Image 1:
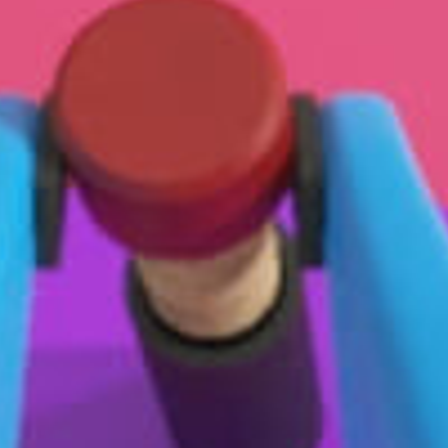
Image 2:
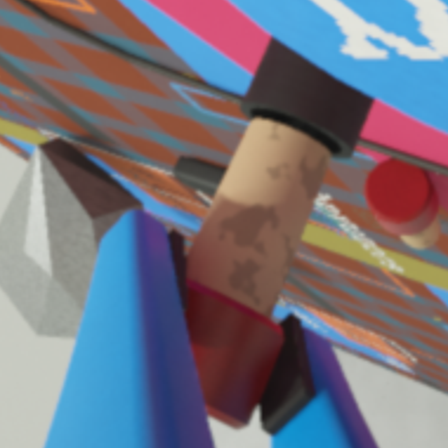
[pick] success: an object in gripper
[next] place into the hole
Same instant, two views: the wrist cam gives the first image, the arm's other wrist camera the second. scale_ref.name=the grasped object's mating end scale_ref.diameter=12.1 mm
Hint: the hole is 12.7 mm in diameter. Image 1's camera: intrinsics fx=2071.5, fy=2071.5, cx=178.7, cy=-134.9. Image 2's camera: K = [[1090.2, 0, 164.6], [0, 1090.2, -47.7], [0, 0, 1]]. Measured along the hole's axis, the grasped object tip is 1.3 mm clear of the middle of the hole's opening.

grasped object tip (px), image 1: (212, 273)
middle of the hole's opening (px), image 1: (212, 279)
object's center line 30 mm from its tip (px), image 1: (172, 112)
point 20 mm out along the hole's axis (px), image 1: (187, 179)
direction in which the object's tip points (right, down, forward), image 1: [0.11, 0.55, 0.83]
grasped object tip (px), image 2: (291, 139)
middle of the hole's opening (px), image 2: (295, 131)
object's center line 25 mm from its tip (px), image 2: (210, 327)
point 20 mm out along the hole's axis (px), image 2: (232, 278)
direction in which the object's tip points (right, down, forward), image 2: [0.42, -0.84, 0.33]
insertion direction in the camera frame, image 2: [0.42, -0.84, 0.33]
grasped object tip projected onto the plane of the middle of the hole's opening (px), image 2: (294, 131)
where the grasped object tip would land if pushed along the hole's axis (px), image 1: (213, 279)
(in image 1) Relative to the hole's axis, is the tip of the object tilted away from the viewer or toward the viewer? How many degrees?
0°
